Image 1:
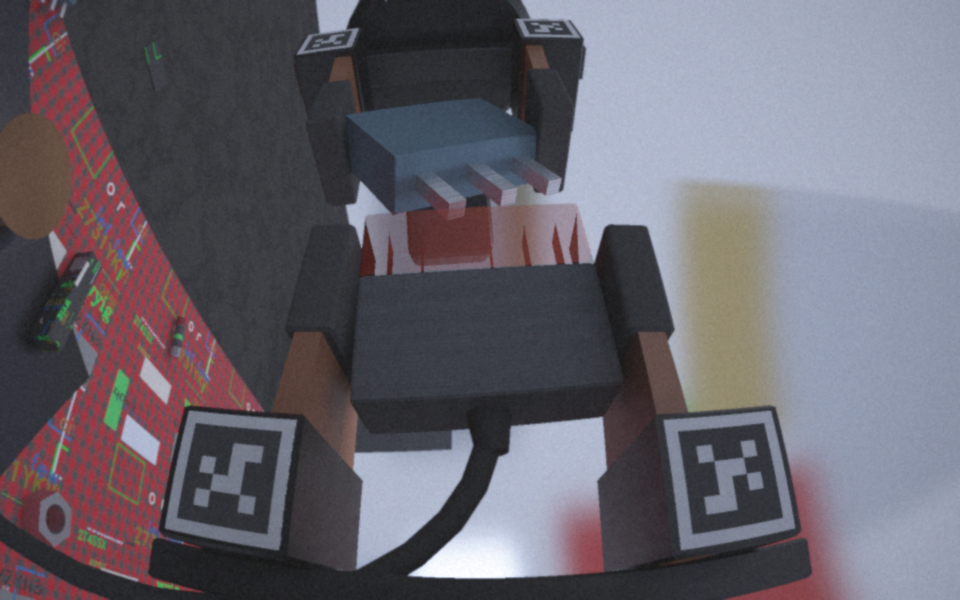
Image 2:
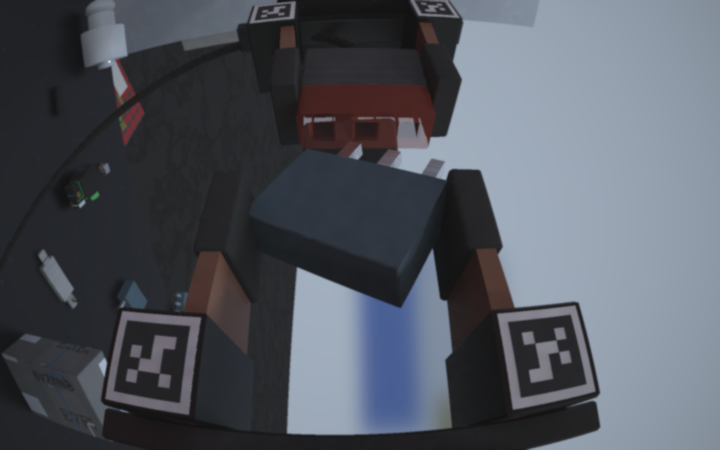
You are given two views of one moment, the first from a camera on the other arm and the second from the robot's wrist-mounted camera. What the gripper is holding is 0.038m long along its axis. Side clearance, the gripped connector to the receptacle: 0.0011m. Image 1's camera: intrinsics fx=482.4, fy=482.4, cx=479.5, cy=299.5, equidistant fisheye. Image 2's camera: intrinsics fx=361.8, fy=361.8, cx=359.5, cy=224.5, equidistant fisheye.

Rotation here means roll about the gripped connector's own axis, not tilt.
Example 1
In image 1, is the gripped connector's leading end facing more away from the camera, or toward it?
Toward

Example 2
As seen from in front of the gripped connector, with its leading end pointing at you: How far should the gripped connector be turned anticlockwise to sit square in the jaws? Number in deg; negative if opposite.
9

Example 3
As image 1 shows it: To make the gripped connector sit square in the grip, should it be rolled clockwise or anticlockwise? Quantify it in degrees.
9 deg anticlockwise
